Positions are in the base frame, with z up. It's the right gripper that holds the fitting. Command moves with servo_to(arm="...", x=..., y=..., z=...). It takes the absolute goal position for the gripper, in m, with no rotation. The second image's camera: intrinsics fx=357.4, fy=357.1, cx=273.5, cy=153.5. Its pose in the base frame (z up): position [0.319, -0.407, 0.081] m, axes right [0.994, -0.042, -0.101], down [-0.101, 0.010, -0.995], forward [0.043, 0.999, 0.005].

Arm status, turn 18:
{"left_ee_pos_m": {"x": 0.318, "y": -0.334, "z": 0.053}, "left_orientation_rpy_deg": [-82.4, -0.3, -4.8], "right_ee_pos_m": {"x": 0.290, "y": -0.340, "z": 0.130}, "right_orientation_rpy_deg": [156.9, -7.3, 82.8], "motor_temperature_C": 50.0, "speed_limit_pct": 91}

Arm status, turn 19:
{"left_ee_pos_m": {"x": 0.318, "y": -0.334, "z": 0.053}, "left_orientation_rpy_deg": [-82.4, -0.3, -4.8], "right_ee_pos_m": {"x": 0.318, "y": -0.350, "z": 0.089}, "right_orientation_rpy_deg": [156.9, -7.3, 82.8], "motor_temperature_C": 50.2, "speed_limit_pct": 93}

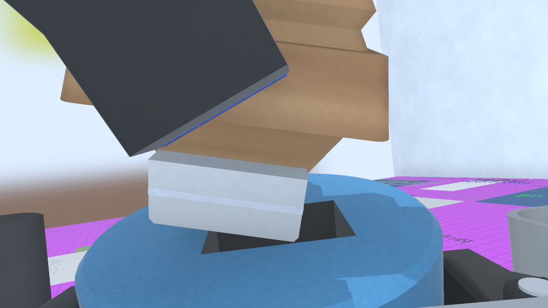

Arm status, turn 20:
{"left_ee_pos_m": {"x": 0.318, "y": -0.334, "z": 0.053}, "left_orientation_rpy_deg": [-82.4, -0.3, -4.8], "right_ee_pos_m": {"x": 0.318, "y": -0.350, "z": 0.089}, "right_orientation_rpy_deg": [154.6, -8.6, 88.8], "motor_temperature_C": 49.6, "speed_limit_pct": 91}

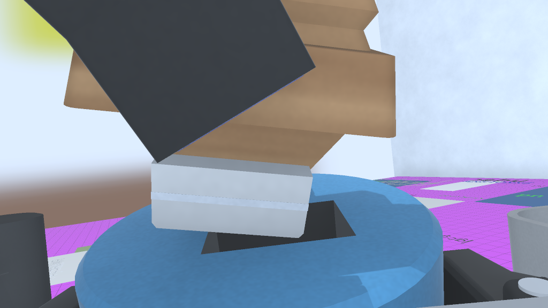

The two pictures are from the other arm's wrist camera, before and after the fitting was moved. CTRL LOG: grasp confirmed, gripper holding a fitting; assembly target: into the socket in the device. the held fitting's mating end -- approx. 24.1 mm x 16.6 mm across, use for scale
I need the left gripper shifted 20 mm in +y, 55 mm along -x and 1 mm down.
servo_to(arm="left", x=0.263, y=-0.314, z=0.052)
